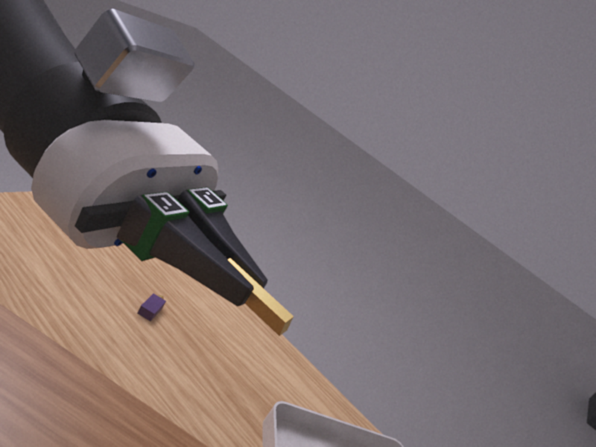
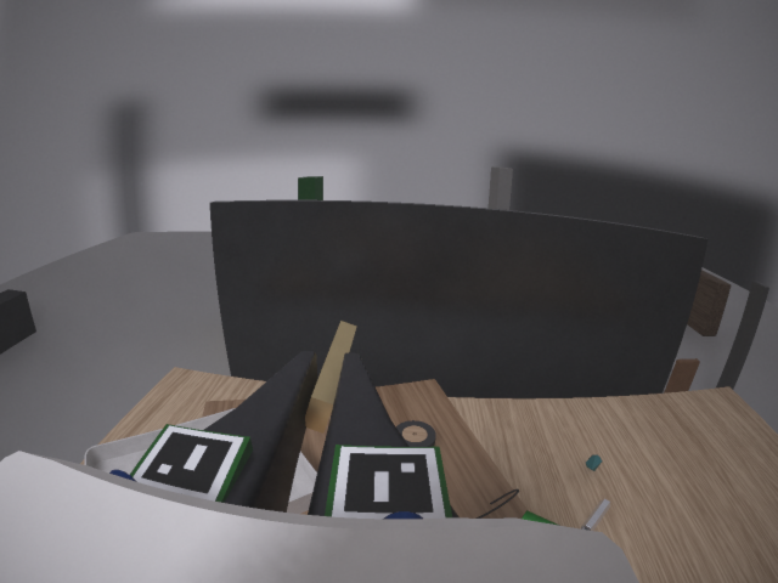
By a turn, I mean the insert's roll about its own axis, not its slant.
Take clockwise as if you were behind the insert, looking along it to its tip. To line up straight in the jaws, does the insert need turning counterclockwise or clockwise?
Counterclockwise
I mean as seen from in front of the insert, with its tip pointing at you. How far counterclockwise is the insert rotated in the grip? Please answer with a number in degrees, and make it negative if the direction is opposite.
17.8
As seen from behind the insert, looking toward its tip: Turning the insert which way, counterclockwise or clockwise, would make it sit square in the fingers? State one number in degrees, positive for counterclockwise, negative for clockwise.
17.8
